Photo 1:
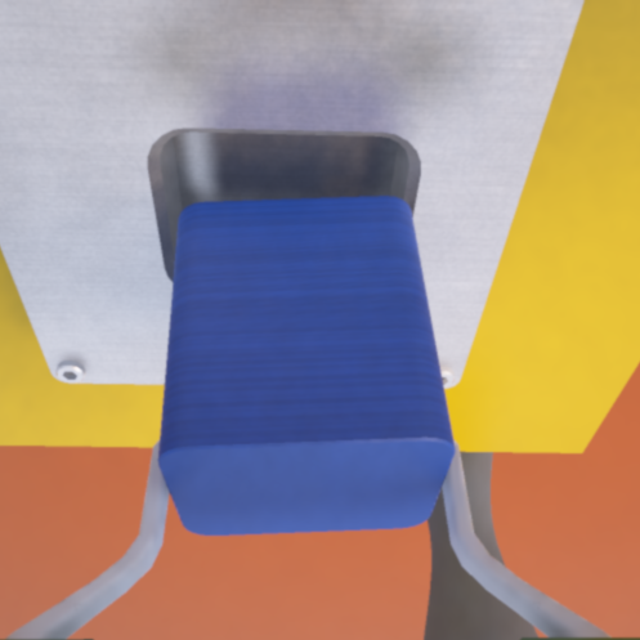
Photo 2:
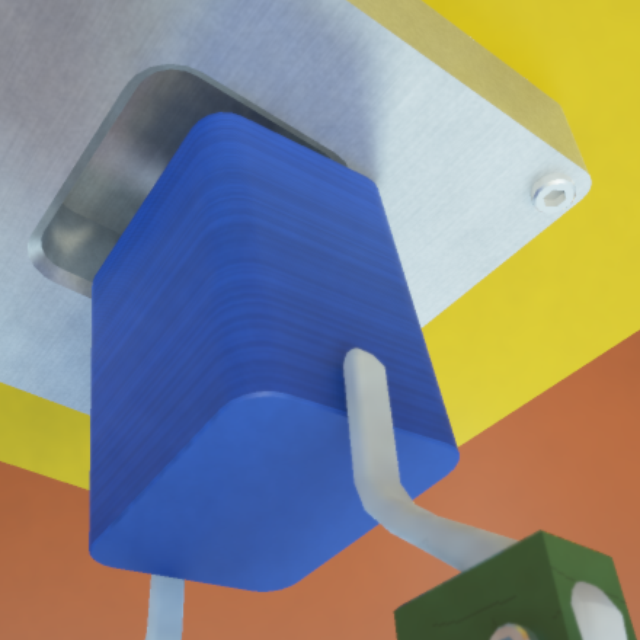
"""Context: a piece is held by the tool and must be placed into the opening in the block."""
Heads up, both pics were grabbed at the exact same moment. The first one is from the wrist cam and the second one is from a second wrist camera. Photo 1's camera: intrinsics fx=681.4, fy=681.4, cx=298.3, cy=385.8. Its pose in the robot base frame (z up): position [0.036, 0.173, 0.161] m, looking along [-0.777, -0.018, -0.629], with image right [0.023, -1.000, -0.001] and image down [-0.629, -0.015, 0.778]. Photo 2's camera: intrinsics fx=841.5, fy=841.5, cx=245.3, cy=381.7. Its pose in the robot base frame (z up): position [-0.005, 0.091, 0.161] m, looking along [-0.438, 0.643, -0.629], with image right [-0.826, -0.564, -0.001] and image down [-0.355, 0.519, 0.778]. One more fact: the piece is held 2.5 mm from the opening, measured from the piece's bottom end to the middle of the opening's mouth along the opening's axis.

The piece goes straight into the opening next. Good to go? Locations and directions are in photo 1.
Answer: Not yet. Swing the piece's tail end 2° left and 6° toward the camera, pivoting on its leading end. Twist it 2° clockwise, as seen from its tail end. Shift the piece 2 mm left and 8 mm toward the camera. Then guide it straight in.
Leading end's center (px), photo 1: [296, 262]
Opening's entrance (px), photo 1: [284, 224]
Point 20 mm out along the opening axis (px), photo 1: [282, 293]
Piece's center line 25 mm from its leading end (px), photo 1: [300, 362]
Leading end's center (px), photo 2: [230, 243]
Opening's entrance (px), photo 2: [184, 222]
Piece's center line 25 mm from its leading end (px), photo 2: [245, 357]
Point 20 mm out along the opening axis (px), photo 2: [178, 308]
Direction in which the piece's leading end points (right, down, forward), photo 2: [-0.10, -0.79, 0.61]
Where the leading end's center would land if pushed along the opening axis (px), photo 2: [230, 233]
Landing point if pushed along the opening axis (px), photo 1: [296, 254]

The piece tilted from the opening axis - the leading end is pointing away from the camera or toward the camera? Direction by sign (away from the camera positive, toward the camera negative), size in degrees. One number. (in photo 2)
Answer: -1

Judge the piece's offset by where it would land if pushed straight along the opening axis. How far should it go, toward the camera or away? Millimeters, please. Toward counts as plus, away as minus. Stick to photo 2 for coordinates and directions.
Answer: +2 mm

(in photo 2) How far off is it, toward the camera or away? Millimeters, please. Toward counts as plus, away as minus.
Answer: -2 mm
